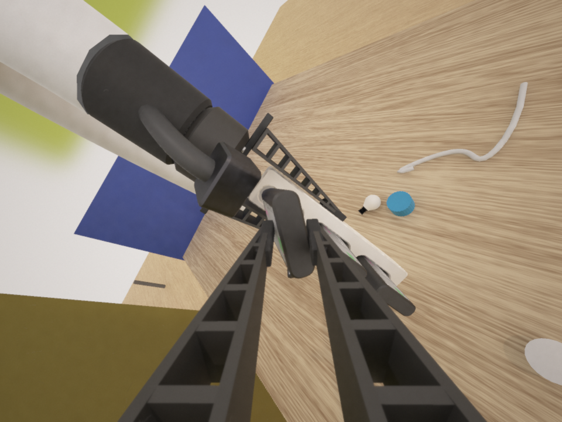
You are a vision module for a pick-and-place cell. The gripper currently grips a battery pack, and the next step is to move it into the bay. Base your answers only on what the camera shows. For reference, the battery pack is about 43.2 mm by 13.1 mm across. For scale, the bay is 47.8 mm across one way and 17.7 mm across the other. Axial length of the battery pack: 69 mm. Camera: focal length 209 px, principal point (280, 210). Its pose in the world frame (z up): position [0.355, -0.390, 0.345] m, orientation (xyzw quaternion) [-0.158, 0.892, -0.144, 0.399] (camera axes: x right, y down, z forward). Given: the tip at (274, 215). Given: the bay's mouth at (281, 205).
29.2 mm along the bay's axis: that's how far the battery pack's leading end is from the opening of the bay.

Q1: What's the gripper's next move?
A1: Swing the battery pack's back end 8 deg to the left and 9 deg further from the camera, pivoting on its tip. Turn it 39 deg anticlockwise, as seen from its back end. Shift the battery pack 7 mm to the right. Then push it straight in.
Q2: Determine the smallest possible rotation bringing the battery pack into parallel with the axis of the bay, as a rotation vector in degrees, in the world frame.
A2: [-5, 1, -10]
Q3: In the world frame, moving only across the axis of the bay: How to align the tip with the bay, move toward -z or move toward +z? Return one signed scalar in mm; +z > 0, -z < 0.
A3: -5
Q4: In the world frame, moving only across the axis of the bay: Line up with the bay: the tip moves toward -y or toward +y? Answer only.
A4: -y
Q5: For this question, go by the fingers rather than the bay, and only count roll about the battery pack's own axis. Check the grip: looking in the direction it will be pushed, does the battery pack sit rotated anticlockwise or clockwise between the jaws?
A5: It sits rotated anticlockwise between the jaws.
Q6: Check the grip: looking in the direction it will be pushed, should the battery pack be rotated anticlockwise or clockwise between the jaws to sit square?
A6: It should be rotated clockwise between the jaws.
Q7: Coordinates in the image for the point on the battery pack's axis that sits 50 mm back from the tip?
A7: (286, 227)
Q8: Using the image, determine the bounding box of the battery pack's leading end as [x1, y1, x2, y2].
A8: [263, 189, 286, 239]
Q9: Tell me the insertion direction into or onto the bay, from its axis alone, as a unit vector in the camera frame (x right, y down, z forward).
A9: [-0.05, -0.29, 0.96]
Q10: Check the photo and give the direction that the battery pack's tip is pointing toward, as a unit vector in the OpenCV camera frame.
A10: [-0.16, -0.12, 0.98]
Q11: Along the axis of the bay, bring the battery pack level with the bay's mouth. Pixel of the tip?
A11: (274, 205)
